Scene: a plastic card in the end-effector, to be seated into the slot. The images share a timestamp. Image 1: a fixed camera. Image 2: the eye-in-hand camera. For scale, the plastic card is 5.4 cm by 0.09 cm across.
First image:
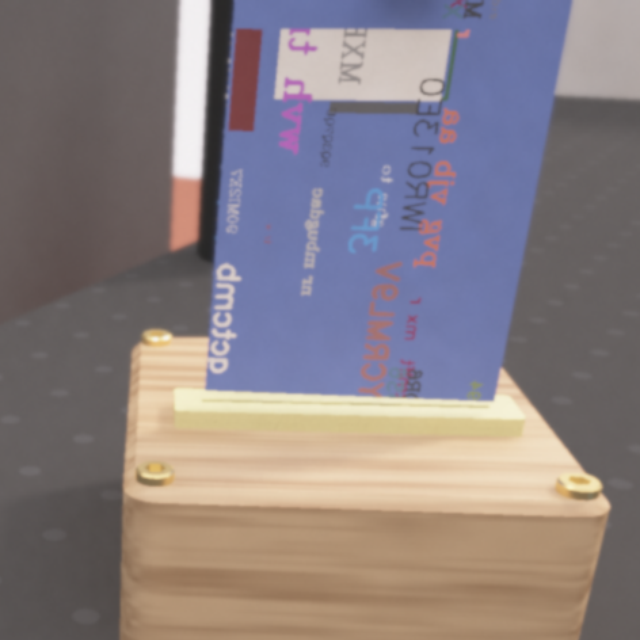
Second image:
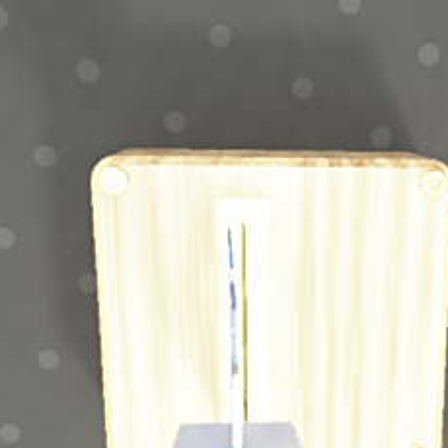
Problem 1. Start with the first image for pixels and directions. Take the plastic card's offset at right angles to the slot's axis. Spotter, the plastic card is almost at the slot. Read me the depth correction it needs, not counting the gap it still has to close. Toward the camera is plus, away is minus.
-3.2 mm
